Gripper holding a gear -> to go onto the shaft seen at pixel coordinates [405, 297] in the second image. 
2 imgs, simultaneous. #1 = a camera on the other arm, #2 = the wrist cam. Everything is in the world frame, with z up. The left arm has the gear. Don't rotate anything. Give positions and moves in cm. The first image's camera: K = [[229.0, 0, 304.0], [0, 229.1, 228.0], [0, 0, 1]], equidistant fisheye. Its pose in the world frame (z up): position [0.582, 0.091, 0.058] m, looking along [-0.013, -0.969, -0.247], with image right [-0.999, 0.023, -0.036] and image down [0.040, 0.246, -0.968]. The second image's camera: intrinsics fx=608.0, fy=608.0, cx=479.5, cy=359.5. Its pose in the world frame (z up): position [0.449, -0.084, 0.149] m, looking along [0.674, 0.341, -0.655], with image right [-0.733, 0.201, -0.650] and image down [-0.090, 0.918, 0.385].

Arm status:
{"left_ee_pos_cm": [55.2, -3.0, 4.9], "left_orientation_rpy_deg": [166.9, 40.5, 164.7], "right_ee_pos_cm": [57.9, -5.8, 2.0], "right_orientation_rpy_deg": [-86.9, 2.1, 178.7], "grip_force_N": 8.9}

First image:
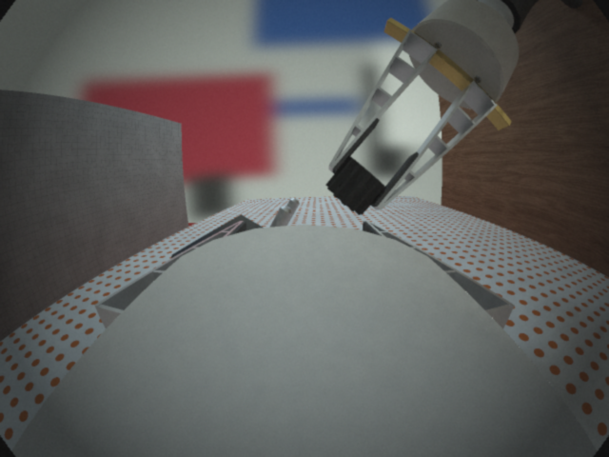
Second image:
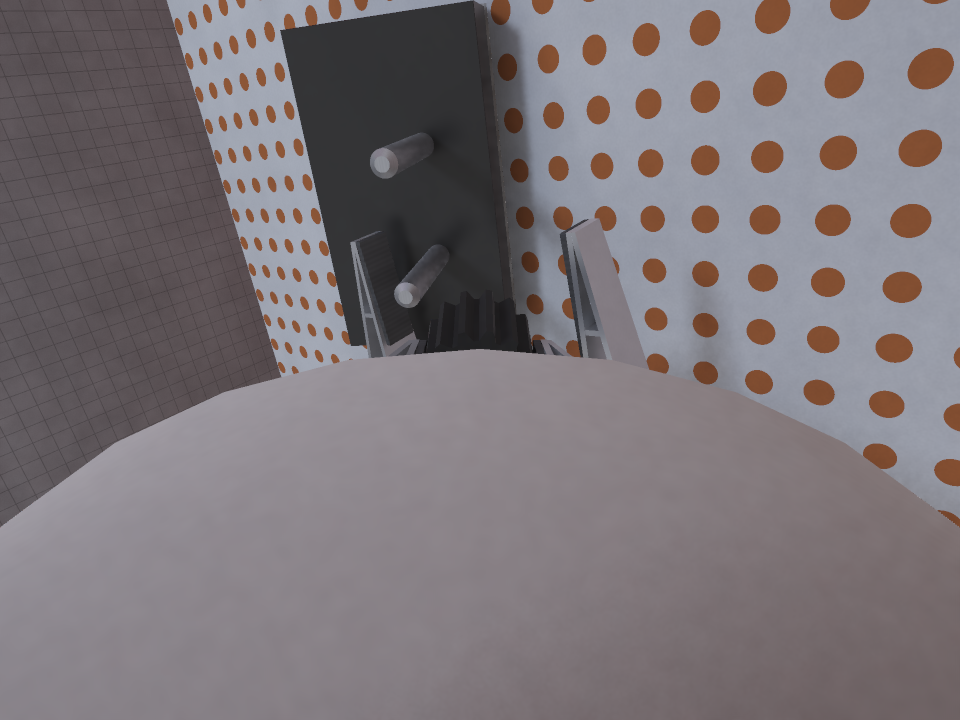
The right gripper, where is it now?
[57.9, -5.8, 2.0]
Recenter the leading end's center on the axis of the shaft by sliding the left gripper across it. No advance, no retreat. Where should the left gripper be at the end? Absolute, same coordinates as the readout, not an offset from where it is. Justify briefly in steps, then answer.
Now at [55.2, -3.0, 4.9]
Move by [2.1, -0.7, 1.3]
x: 55.2 + 2.1 = 57.3
y: -3.0 - 0.7 = -3.7
z: 4.9 + 1.3 = 6.2
Final answer: [57.3, -3.7, 6.2]
